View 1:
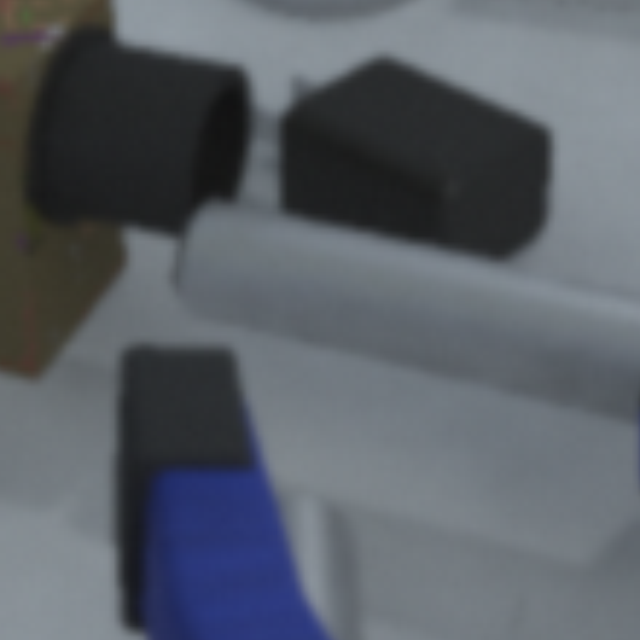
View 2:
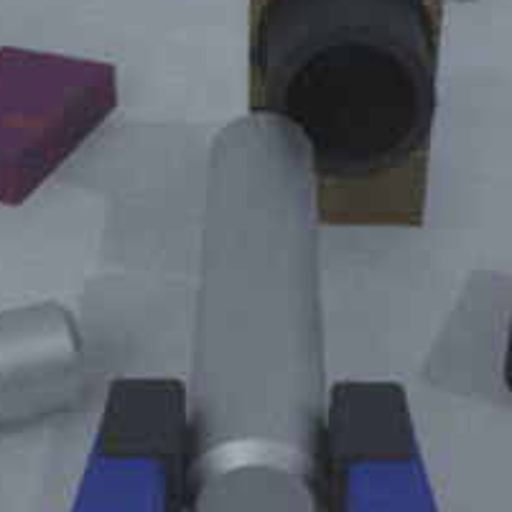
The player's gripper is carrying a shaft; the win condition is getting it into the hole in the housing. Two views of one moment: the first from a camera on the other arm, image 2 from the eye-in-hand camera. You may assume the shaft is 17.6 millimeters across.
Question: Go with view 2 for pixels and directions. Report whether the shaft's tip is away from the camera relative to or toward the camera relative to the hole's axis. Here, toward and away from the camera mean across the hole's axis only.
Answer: away
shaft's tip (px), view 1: (190, 255)
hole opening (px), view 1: (220, 155)
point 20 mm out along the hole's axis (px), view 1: (344, 180)
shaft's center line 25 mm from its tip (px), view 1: (349, 292)
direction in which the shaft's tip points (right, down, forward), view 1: [-0.89, -0.19, 0.41]
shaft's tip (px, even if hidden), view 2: (262, 153)
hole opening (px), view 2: (351, 104)
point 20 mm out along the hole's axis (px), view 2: (357, 164)
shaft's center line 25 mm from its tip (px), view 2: (260, 233)
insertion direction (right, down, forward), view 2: [-0.01, -0.55, 0.83]
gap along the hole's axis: 1 mm
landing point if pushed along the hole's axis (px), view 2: (262, 150)
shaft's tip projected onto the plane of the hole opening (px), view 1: (183, 253)

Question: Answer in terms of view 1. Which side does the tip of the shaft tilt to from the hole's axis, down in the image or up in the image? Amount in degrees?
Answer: 0.0 degrees
